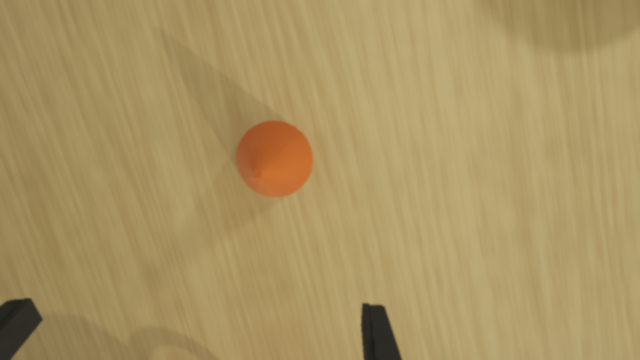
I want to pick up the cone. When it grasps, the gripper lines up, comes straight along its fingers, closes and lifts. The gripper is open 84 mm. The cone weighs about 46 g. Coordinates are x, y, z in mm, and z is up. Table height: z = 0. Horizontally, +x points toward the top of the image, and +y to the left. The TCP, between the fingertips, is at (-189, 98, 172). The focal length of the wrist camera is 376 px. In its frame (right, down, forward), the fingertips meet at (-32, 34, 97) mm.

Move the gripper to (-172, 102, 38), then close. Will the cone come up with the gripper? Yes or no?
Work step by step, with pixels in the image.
Open fingertips: (197, 168) and (337, 168)
Their height above the table: 38 mm
Way in: clear.
The fingers overlap it by 20 mm from their tips.
Width at the pads: 22 mm
Once gripped, the pads press on it about 25° from head-on.
Weight: about 46 g
Center of mass: (270, 162)
The pads can hold that.
Answer: Yes

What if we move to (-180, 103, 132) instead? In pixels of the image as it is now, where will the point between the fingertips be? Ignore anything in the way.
(221, 230)
